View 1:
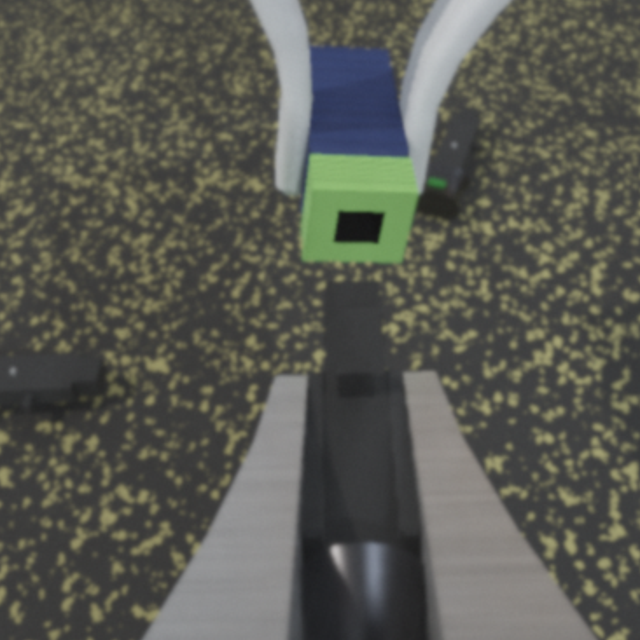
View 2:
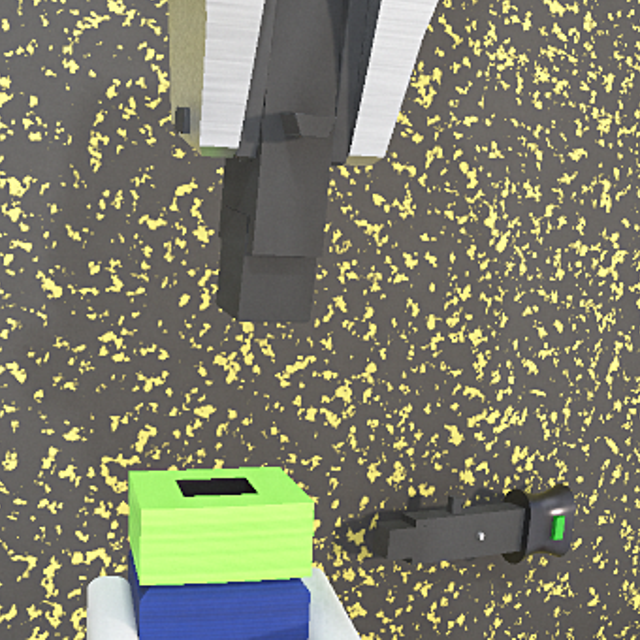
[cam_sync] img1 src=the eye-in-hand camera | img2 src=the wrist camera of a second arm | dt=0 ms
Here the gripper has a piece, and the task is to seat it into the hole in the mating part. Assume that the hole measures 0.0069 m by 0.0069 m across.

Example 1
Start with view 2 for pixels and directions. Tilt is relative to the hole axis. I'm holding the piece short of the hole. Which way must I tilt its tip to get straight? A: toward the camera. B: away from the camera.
A

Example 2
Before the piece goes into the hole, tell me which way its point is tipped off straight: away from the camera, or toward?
Away

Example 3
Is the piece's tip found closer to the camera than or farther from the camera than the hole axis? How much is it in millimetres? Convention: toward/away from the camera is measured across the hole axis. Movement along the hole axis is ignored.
Closer, 5.0 mm

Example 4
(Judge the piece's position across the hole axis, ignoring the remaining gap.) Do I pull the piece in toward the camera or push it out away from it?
Push it out away from the camera, 5.0 mm.

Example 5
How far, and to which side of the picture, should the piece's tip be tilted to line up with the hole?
6° to the right

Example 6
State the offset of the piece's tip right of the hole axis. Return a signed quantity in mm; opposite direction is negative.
4.0

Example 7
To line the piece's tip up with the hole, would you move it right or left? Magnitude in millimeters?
Left, 4.0 mm

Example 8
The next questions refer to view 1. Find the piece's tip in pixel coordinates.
(352, 299)

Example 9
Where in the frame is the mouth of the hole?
(358, 227)

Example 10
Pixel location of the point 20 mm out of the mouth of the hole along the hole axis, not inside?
(373, 352)

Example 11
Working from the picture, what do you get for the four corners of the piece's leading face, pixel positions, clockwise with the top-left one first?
(325, 280), (378, 278), (379, 318), (327, 320)

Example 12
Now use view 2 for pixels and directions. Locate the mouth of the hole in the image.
(215, 486)

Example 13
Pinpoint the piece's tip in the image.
(261, 314)

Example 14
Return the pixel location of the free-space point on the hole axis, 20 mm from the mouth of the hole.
(217, 274)

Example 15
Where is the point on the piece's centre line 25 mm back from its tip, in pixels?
(285, 25)

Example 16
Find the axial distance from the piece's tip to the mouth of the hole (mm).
16.6 mm

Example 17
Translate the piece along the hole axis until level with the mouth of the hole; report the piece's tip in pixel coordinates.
(259, 499)

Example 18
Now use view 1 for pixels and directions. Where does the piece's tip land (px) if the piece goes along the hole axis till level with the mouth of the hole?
(342, 199)

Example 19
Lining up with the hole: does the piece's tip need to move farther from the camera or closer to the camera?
Farther

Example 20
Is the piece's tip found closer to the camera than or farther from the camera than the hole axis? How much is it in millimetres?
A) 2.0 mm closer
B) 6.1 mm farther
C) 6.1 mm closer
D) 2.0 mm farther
C
